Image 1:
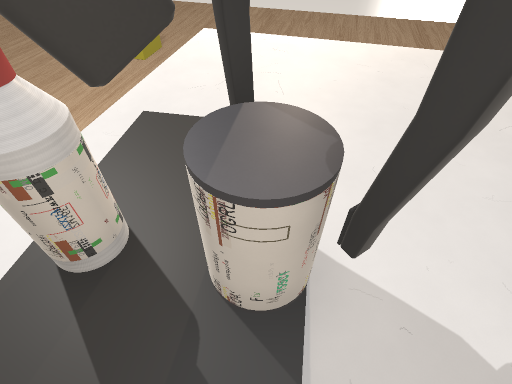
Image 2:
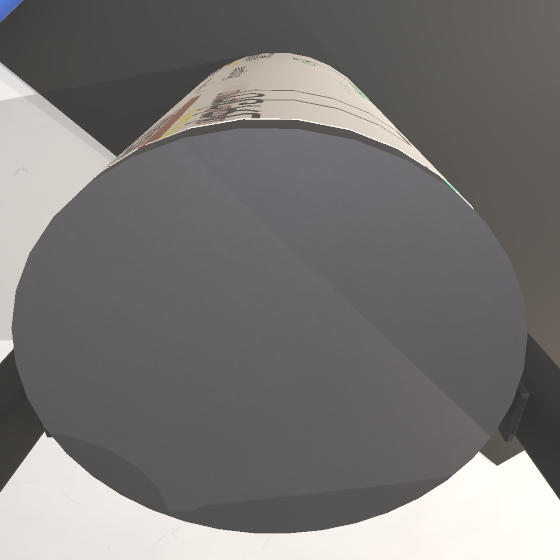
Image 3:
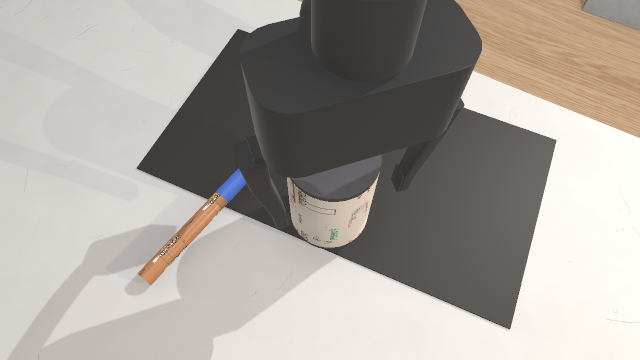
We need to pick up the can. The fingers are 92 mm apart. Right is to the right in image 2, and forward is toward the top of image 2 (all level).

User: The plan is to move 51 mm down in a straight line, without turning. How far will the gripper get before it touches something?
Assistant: All the way
